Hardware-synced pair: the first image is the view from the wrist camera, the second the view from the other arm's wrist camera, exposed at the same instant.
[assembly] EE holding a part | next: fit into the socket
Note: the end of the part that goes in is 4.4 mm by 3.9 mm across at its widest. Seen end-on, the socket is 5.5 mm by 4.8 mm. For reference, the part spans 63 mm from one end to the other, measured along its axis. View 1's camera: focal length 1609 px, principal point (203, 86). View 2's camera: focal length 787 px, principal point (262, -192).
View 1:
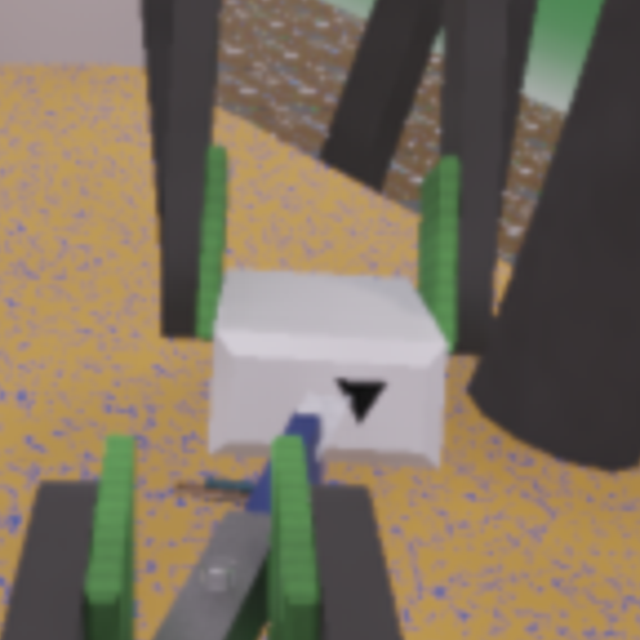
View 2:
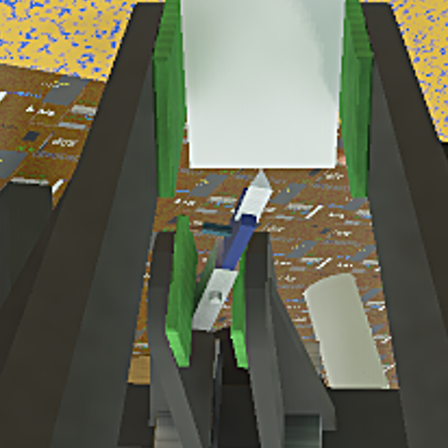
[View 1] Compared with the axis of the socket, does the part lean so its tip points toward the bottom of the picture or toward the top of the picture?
Up

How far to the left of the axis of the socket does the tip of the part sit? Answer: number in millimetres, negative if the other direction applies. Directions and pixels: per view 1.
3.7

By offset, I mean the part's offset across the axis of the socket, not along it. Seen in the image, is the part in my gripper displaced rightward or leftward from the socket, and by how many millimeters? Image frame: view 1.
Leftward, 3.7 mm

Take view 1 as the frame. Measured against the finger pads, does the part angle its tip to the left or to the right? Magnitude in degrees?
15.6 degrees right

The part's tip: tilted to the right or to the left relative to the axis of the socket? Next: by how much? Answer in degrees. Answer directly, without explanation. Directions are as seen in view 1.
13.6 degrees right

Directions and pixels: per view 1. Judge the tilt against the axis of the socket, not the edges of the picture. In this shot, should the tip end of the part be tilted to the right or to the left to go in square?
It should be tilted to the left.

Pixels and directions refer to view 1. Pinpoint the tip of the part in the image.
(328, 407)

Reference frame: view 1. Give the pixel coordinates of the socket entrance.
(361, 395)

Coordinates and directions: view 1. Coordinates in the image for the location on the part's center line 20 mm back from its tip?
(284, 492)

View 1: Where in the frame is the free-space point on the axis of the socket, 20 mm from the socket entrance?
(373, 442)

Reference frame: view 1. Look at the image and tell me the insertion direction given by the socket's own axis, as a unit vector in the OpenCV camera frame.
[0.04, -0.03, 1.00]

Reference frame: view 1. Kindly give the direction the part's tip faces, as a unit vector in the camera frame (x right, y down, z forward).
[0.27, -0.20, 0.94]

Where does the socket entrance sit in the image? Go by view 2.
(282, 149)

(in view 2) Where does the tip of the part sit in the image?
(261, 181)

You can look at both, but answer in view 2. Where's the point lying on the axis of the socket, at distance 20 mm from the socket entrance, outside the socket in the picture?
(280, 222)

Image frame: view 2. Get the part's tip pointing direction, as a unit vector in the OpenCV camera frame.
[0.23, -0.77, -0.59]

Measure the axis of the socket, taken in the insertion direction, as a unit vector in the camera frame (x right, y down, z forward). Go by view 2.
[0.00, -0.89, -0.45]

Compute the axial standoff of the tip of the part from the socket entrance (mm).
8.1

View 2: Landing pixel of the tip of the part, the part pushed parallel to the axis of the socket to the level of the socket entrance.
(261, 150)

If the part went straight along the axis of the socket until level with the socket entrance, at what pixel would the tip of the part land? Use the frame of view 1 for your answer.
(326, 390)
